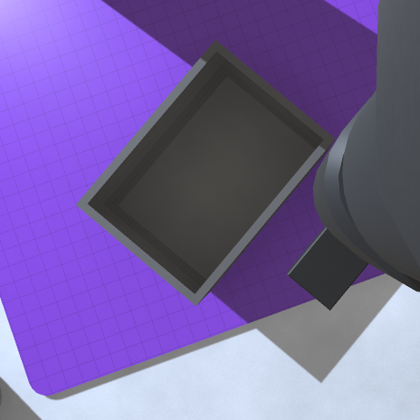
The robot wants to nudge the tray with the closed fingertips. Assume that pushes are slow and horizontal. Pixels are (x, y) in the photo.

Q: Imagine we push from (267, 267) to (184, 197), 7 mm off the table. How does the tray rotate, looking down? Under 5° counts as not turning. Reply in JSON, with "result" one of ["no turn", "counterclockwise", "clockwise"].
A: {"result": "clockwise"}
